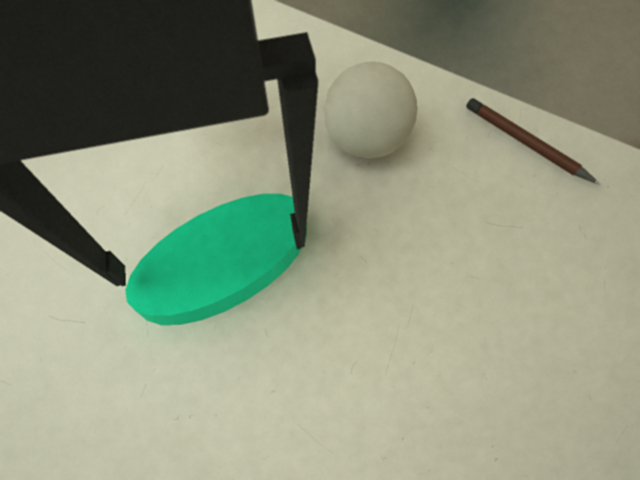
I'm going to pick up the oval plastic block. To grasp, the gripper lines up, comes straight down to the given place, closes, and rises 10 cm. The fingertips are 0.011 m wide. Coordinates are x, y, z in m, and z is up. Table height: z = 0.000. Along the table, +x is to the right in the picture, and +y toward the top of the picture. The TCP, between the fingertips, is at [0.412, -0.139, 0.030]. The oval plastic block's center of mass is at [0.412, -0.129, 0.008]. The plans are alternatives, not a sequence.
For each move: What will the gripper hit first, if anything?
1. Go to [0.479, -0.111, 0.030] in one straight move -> Nothing
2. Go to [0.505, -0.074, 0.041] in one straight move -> Nothing
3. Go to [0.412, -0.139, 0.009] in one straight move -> The oval plastic block
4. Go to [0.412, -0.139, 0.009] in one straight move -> The oval plastic block
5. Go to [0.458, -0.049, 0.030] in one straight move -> The ball
